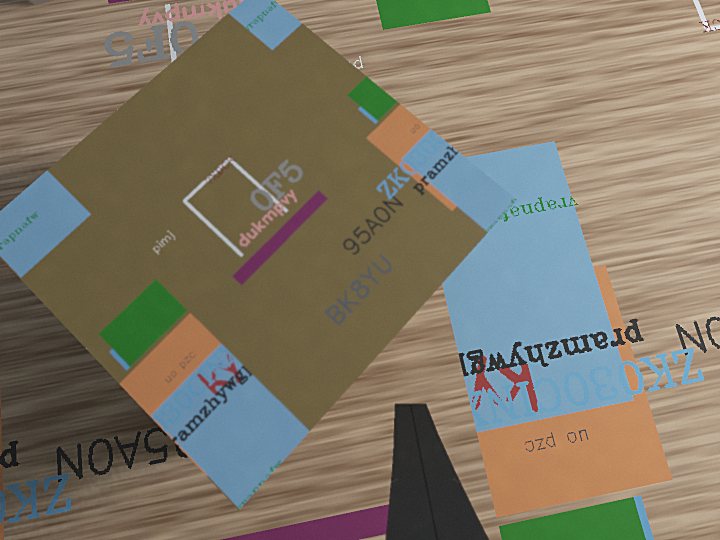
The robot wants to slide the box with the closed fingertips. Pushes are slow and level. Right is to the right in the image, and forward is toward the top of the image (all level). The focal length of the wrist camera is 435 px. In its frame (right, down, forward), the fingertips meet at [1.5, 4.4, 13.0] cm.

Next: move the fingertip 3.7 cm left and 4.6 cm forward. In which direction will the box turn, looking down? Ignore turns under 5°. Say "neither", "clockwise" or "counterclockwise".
neither
